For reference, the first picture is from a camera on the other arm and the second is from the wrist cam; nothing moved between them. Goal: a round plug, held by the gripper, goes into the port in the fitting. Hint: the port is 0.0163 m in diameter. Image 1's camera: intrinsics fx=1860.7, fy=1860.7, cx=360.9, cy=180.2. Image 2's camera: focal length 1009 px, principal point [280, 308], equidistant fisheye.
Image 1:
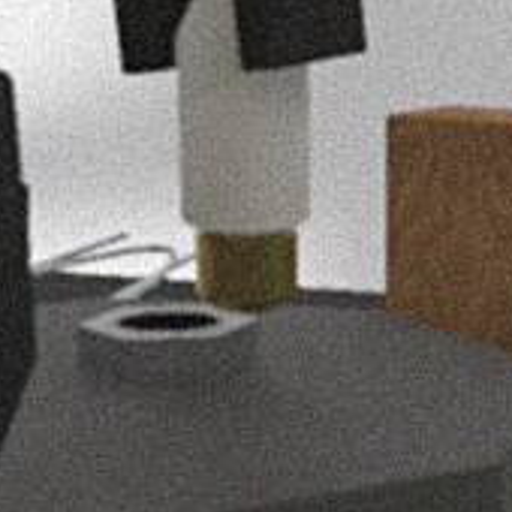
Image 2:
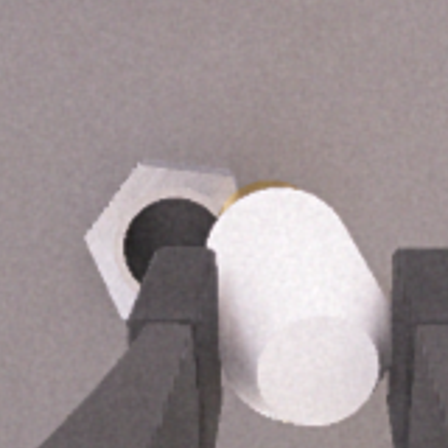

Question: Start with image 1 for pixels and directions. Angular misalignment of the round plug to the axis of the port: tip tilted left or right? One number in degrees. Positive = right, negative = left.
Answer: 1
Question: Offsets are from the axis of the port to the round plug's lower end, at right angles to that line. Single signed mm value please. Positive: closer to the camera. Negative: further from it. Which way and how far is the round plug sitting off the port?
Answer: 7.7
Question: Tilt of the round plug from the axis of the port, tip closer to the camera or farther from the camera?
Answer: Farther
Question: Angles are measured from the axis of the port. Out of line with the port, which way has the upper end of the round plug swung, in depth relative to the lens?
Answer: Toward the lens
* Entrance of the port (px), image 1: [167, 321]
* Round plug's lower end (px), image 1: [247, 302]
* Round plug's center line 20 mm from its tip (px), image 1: [245, 177]
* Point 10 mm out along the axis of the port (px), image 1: [166, 259]
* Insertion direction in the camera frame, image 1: [0.00, 0.99, 0.13]
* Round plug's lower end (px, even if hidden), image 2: [266, 226]
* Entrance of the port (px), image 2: [175, 248]
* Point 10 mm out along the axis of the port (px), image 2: [171, 266]
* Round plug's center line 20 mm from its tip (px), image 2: [283, 273]
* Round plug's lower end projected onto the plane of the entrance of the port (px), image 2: [265, 220]
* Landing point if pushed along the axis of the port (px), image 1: [247, 329]
